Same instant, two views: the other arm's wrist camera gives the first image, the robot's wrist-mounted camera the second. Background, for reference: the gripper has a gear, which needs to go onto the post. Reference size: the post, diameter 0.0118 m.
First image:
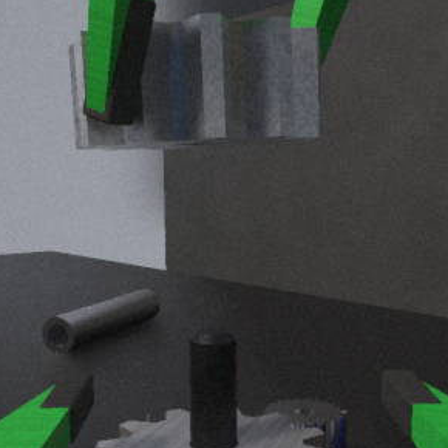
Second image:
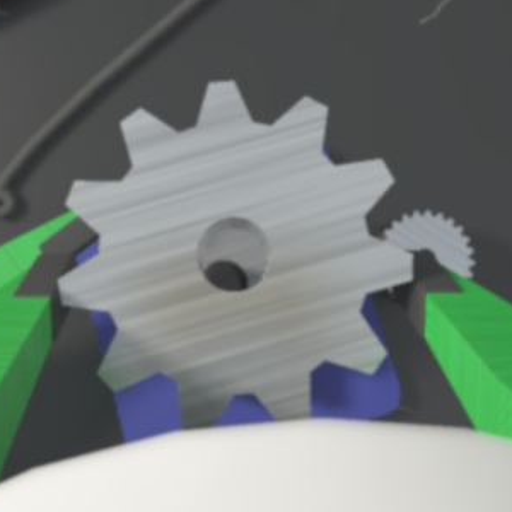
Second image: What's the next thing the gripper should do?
Move the gear 1.3 mm left and 4.4 mm down in the image. Then slide it straight on.
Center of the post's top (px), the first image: (212, 331)
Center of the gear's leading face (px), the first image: (199, 144)
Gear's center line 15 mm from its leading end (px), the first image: (196, 79)
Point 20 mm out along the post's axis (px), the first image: (211, 249)
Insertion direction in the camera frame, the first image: [0.01, 0.99, 0.15]
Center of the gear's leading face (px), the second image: (234, 261)
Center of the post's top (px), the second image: (224, 284)
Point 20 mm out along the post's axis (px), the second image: (225, 284)
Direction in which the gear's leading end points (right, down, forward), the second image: [0.02, 0.17, 0.99]
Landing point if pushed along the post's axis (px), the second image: (229, 265)
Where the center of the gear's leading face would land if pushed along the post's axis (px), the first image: (201, 328)

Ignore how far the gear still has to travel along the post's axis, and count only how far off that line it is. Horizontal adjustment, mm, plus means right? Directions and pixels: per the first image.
2.7 mm

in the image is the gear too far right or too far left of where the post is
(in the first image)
too far left

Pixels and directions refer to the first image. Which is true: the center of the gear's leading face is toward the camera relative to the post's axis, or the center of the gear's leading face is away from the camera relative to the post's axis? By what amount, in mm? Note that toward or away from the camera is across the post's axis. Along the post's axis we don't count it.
3.7 mm away
